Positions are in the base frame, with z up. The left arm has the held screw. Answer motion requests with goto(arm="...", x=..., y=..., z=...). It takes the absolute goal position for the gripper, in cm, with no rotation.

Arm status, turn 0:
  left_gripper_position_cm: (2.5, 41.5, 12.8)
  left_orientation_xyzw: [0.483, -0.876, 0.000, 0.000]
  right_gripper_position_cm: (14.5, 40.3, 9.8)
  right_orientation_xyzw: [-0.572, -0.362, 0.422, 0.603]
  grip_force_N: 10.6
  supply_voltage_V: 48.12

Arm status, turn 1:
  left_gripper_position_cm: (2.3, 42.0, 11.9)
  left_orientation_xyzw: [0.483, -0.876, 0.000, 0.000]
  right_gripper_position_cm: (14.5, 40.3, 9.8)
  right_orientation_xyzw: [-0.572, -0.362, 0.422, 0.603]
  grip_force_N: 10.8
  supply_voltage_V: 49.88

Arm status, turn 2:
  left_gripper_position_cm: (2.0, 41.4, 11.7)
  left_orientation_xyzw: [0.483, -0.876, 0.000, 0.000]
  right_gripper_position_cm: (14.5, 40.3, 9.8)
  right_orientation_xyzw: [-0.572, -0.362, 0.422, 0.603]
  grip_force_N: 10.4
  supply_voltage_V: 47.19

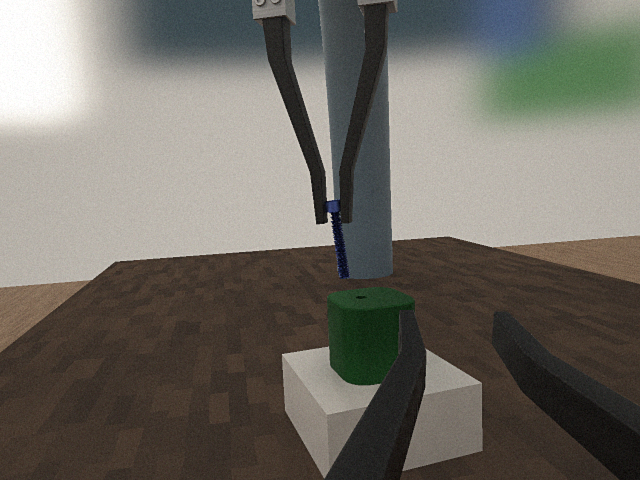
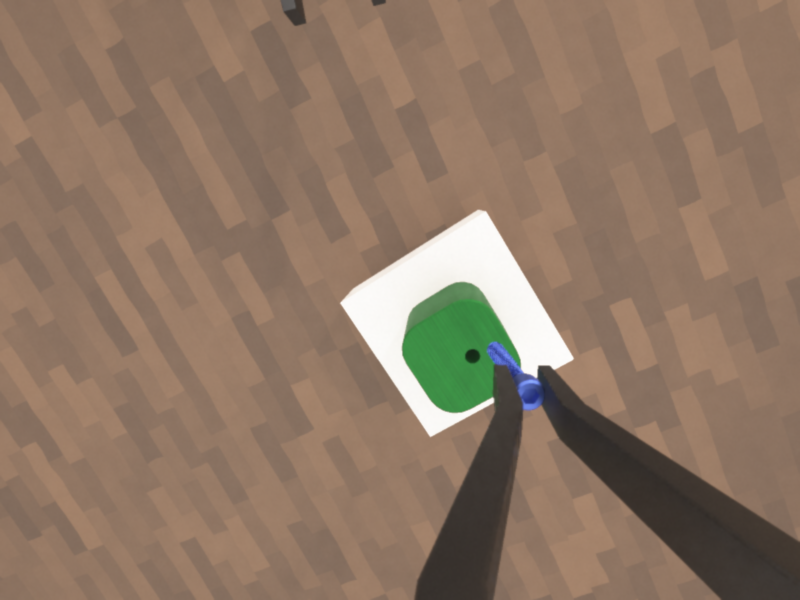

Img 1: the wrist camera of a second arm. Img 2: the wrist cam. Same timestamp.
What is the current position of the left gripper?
(2.0, 41.4, 11.7)

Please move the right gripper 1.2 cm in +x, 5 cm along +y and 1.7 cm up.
goto(arm="right", x=15.7, y=45.3, z=11.5)
